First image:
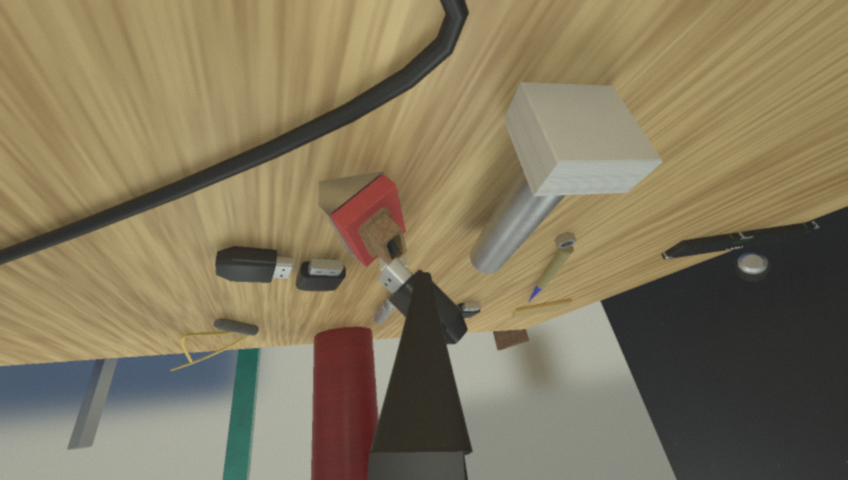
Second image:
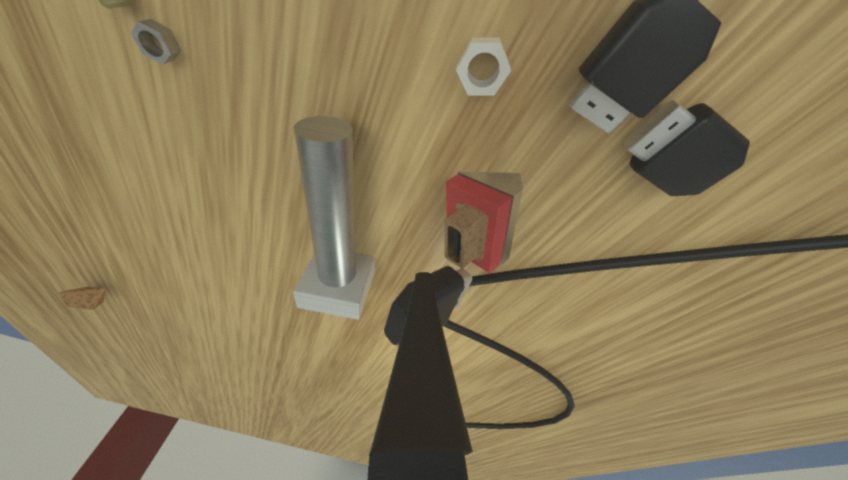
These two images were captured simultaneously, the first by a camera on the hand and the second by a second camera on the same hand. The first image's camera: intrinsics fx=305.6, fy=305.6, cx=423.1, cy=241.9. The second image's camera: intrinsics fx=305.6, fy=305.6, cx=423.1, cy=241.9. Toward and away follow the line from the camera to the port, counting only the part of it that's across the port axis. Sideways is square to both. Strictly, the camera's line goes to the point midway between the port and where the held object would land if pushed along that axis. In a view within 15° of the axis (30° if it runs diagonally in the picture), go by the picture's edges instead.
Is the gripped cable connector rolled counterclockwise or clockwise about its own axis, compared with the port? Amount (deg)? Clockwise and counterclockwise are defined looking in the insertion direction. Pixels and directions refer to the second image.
Clockwise, 7°
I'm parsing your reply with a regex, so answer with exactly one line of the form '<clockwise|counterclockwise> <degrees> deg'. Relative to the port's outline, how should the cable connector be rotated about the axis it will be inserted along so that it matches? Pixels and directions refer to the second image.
counterclockwise 7 deg
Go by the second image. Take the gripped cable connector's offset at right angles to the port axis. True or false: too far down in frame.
True
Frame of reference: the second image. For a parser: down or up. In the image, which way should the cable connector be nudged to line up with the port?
up
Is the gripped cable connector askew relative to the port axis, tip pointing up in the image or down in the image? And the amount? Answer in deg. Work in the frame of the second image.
Down, 10°
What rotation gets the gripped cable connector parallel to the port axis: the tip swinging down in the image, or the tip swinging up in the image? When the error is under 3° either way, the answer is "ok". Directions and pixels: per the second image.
Up
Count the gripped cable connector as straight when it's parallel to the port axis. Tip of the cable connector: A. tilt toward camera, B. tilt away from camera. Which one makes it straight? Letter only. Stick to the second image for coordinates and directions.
A
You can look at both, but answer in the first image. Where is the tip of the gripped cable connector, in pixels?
(386, 268)
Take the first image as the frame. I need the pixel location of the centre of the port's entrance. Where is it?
(395, 248)
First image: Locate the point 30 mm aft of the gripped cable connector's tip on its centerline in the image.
(453, 336)
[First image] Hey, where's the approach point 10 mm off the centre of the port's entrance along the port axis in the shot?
(415, 266)
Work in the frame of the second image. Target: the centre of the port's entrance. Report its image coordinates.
(454, 245)
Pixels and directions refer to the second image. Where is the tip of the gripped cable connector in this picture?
(459, 287)
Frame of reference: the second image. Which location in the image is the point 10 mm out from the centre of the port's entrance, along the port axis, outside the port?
(435, 260)
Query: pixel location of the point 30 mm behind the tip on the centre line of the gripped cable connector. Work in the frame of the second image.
(395, 324)
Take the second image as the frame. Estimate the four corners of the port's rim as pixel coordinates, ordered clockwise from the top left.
(447, 224), (461, 232), (460, 264), (447, 256)
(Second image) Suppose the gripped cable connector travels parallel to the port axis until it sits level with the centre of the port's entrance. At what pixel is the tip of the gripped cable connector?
(472, 275)
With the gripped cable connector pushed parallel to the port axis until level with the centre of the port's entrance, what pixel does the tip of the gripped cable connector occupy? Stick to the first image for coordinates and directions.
(371, 254)
